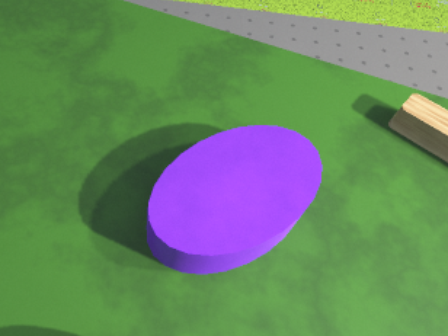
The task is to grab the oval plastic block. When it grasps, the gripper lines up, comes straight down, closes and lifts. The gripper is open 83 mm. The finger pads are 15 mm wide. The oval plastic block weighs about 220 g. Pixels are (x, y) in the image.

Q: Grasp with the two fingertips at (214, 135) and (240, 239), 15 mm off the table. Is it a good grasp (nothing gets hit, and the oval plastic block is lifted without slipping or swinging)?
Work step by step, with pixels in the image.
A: Way in: a finger hits the oval plastic block at (256, 228).
Answer: No
